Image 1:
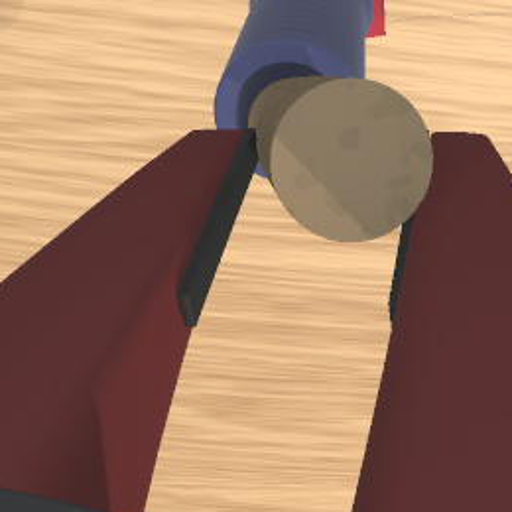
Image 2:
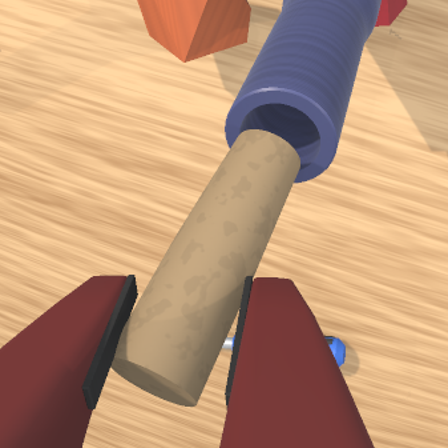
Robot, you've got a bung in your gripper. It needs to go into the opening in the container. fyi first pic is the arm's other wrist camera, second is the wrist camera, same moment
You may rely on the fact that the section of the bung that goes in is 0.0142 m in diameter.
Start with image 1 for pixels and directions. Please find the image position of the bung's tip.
(294, 124)
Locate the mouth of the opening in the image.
(288, 114)
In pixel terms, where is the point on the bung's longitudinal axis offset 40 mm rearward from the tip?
(343, 155)
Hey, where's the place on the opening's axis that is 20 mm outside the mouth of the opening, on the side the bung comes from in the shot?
(276, 172)
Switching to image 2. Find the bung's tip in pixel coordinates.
(268, 153)
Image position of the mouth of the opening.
(279, 138)
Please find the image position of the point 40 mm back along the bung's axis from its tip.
(165, 352)
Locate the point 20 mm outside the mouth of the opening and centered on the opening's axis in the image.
(253, 209)
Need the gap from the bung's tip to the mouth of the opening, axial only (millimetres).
4 mm
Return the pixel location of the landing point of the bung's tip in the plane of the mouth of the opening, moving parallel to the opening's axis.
(274, 139)
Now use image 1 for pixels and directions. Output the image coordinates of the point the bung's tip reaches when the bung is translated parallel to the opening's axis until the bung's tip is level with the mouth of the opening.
(296, 112)
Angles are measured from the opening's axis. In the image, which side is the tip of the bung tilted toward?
Left
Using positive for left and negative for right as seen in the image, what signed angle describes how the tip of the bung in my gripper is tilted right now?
7°
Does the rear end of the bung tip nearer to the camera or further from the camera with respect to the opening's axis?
Nearer
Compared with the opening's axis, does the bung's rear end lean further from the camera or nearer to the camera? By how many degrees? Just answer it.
Nearer, 19°
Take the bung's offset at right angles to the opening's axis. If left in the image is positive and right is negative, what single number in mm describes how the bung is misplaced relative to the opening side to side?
-1 mm
